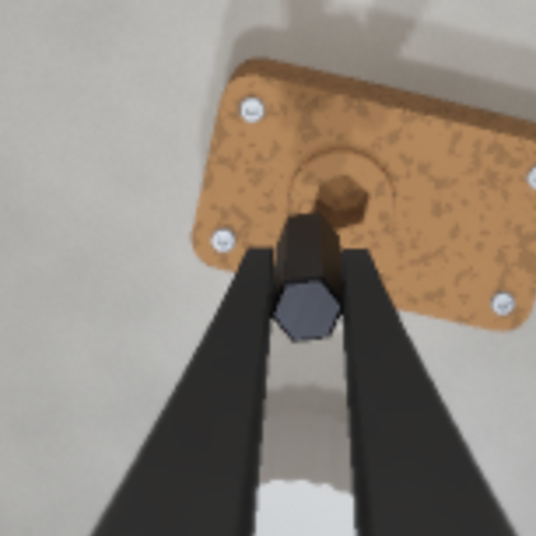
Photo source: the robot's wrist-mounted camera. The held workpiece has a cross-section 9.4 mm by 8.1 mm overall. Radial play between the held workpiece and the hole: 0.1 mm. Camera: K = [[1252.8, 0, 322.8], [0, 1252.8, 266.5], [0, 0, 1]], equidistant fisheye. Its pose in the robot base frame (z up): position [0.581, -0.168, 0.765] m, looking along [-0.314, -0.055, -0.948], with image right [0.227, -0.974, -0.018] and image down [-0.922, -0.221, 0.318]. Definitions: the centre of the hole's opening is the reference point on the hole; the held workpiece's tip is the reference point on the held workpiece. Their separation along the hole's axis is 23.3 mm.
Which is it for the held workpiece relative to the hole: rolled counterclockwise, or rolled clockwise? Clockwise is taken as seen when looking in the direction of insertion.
Clockwise
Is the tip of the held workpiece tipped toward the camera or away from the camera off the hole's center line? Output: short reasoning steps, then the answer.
Tip at [307, 239]
30 mm back along its center line: [307, 304]
If it were straight, that would be at [300, 311]
The difference has a component of 7.3 px toward the camera
At about 7.61 px/mm, that's 7.3 / 7.61 = 1.0 mm
Its back end leans asin(1.0 / 30) = 2° that way, so its tip points away from the camera
So: Away
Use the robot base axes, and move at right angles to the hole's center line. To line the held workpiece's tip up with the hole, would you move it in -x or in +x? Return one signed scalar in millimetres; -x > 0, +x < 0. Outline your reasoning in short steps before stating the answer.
Move right ≈ 4.8 mm, along [0.17, -0.98, 0.00]
Move away from the camera ≈ 0.8 mm, along [-0.98, -0.17, 0.00]
x: 4.8 × 0.17 + 0.8 × -0.98 = 0.0 mm
So: 0.0
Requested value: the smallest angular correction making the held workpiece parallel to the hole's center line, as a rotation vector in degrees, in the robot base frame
[-1, -2, 0]
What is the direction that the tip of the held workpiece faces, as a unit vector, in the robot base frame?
[-0.04, 0.02, -1.00]
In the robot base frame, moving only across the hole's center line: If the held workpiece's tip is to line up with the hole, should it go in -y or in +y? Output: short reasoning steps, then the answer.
Move right ≈ 4.8 mm, along [0.17, -0.98, 0.00]
Move away from the camera ≈ 0.8 mm, along [-0.98, -0.17, 0.00]
y: 4.8 × -0.98 + 0.8 × -0.17 = -4.8 mm
So: -y
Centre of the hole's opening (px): [341, 203]
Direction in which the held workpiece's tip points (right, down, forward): [-0.01, -0.29, 0.96]
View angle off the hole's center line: 16 degrees
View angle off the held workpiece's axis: 16 degrees
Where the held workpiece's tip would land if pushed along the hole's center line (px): [312, 196]
